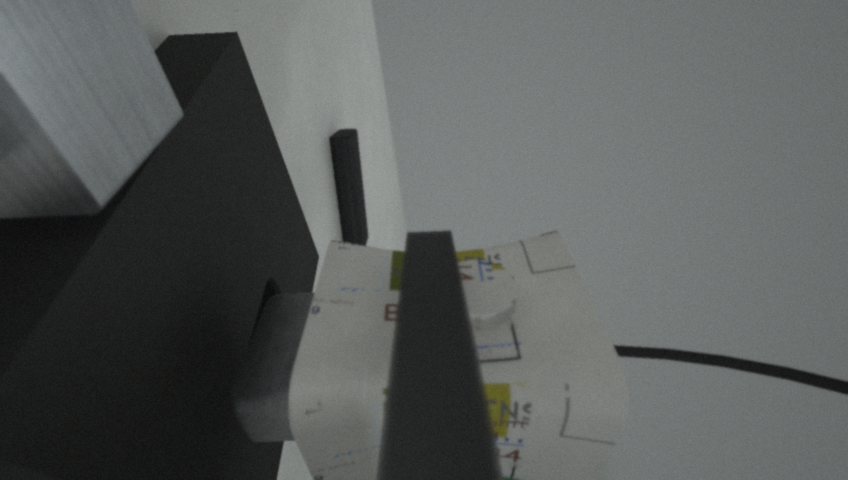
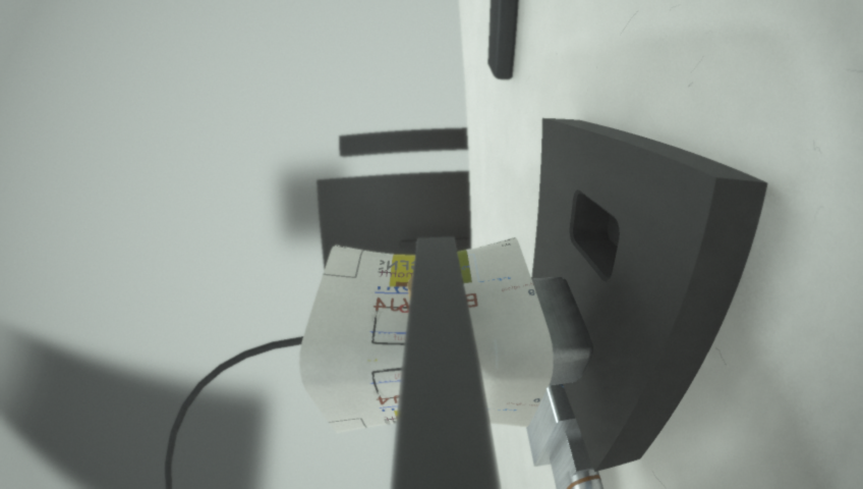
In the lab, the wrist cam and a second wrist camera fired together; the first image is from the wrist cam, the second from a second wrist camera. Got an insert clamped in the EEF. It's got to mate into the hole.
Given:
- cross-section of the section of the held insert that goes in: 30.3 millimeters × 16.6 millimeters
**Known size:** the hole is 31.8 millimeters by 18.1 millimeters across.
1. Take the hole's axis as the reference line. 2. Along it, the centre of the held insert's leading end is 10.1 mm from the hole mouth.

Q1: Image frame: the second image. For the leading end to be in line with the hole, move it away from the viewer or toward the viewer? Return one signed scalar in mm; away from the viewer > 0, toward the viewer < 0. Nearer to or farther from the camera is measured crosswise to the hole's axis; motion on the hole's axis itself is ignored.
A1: 3.6
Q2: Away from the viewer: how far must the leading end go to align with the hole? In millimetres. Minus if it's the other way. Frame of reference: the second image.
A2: 3.6
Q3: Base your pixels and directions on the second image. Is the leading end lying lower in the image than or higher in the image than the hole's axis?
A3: Lower
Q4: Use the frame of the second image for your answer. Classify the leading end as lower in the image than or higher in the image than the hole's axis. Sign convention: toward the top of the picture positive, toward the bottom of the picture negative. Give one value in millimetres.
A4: -28.3
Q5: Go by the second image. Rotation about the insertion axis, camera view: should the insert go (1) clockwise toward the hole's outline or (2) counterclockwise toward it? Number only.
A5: 2
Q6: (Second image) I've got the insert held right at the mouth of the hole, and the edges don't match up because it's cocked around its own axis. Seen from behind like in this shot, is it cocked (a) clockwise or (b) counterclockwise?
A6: a
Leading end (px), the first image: (261, 362)
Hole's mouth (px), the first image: (267, 337)
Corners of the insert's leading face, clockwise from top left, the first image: (270, 291), (286, 335), (251, 444), (226, 401)
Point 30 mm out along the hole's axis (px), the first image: (369, 333)
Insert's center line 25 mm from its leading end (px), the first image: (372, 358)
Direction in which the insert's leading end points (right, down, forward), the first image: [-1.00, 0.04, 0.01]
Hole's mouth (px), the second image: (590, 232)
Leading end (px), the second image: (571, 327)
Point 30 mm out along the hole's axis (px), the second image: (499, 235)
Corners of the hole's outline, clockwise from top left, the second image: (574, 189), (619, 224), (607, 283), (569, 237)
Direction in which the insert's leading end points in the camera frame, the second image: [1.00, -0.04, -0.01]
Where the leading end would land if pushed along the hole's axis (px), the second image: (601, 323)
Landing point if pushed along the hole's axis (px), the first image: (217, 364)
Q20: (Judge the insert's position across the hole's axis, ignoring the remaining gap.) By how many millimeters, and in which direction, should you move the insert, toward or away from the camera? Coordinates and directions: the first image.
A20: 27.9 mm away from the camera
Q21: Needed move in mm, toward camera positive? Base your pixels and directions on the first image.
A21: -27.9 mm
